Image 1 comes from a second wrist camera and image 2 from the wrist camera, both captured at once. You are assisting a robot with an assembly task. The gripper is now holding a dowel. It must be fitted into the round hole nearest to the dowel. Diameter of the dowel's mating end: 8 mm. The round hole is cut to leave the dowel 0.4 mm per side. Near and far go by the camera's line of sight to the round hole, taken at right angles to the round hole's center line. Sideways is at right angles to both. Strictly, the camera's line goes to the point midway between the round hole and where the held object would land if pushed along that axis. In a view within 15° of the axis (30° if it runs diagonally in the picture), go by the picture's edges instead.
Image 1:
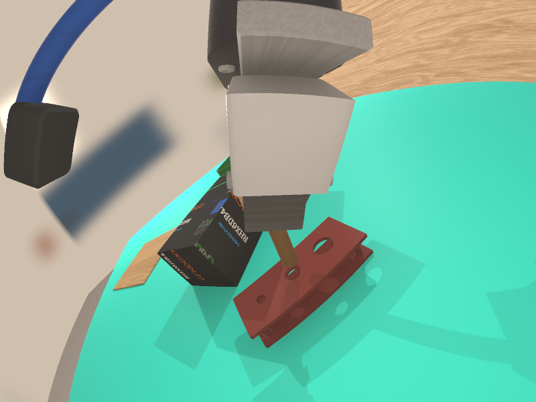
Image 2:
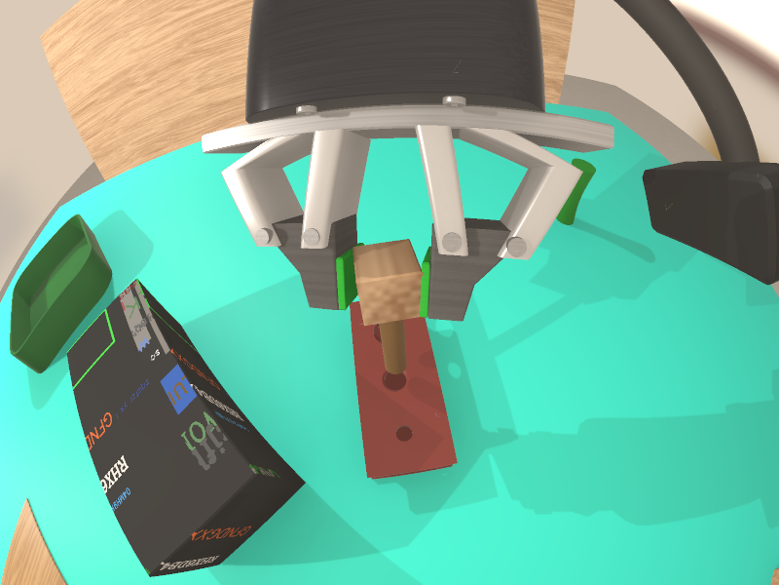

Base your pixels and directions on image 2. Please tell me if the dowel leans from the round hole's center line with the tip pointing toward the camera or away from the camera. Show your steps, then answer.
If it were straight, the dowel would be seen about 23° from end-on
It's seen about 35° from end-on
Its top leans 35 - 23 = 12° away from the camera, so its tip points toward the camera
Final answer: Toward
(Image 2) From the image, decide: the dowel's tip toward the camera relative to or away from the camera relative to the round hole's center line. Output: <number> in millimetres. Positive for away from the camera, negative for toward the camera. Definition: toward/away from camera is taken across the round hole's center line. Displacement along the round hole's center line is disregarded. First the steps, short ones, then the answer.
Image 2: tip at (395, 366), round hole at (395, 379)
Image 1: tip at (290, 263), round hole at (292, 272)
Let g be the gap along the axis, d the offset away from image 2's camera, and s the offset to the right in image 2
s ≈ 0.7 mm
In image 2 it looks 4.7 mm out along the axis: 0.36 g + 0.93 d - 0.01 s = 4.7
In image 1 it looks 4.4 mm out along the axis: 0.73 g + 0.01 d - 0.68 s = 4.4
Solving: g = 6.6 mm, d = 2.5 mm
Final answer: 2.5
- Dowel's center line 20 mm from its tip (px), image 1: (277, 231)
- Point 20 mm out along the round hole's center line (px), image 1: (273, 248)
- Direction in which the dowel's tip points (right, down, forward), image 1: [0.35, 0.86, 0.37]
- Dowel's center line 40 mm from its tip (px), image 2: (387, 283)
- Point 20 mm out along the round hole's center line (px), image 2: (392, 357)
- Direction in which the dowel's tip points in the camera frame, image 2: [0.07, 0.75, 0.66]
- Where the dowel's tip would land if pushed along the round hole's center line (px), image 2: (396, 373)
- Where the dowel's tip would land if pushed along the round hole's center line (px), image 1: (296, 270)
